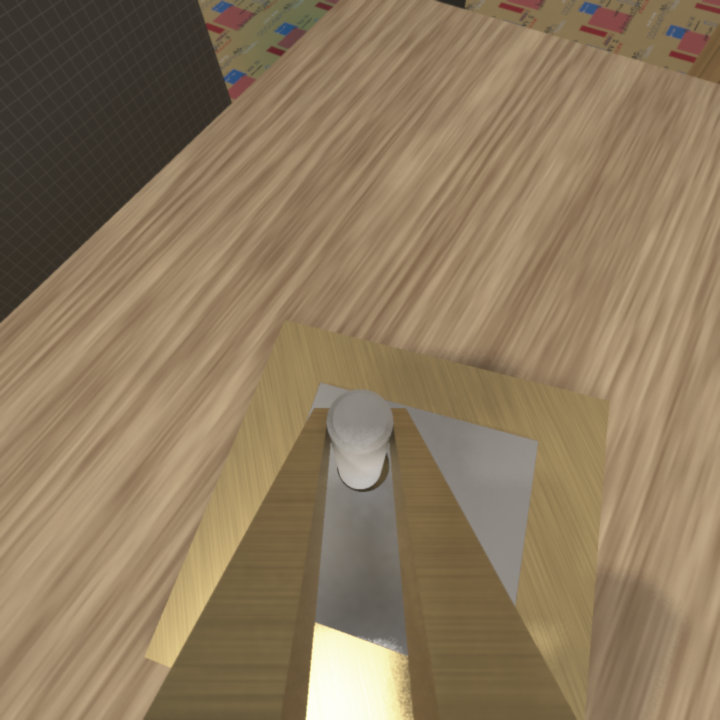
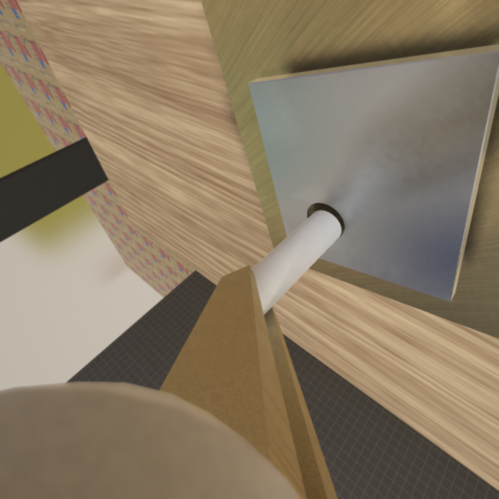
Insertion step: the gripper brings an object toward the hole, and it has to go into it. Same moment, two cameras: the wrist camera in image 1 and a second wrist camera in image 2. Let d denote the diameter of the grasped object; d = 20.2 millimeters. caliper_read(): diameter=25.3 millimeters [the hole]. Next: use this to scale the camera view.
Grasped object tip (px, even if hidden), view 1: (359, 467)
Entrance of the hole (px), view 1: (363, 464)
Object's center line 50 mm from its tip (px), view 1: (359, 444)
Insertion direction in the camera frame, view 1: [0.05, 0.40, 0.91]
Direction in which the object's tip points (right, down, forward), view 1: [0.00, 0.40, 0.92]
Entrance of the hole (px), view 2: (325, 221)
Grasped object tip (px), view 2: (327, 223)
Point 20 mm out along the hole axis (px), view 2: (305, 241)
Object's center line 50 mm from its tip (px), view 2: (273, 275)
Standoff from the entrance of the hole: 0.5 mm
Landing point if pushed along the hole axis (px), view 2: (328, 223)
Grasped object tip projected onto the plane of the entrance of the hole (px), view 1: (360, 467)
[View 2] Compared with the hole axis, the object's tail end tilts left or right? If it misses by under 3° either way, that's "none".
none
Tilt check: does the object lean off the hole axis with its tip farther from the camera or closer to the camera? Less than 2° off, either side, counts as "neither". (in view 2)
neither
